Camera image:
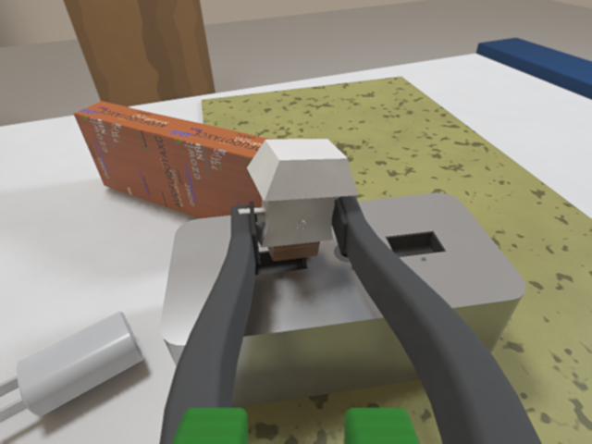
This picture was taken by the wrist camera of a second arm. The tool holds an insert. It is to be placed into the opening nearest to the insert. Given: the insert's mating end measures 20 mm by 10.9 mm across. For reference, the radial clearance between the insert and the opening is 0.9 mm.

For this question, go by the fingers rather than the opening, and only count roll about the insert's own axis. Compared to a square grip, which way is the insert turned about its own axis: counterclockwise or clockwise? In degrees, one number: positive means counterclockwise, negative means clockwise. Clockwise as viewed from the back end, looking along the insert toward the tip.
11

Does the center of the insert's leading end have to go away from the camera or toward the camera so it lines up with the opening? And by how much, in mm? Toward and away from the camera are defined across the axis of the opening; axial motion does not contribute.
toward, 2.2 mm

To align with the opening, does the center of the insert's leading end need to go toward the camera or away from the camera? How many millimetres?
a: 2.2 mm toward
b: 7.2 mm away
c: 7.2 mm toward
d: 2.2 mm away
a

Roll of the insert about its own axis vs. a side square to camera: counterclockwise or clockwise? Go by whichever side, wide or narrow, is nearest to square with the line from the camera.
counterclockwise

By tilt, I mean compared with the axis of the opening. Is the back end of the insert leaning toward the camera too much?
No

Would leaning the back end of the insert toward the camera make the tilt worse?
No

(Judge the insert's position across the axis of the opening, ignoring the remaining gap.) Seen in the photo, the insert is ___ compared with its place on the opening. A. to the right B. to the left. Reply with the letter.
A

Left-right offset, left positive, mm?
-5.5 mm

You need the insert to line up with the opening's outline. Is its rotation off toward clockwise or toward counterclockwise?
It's off toward counterclockwise.

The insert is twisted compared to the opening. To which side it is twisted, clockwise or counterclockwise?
Counterclockwise
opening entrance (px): (279, 260)
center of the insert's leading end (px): (291, 251)
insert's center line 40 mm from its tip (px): (303, 165)
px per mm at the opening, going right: 2.3
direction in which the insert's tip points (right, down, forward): [-0.12, 0.84, 0.53]
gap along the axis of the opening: 2.9 mm
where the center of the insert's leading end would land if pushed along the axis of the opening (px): (291, 255)
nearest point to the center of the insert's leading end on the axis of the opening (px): (278, 255)
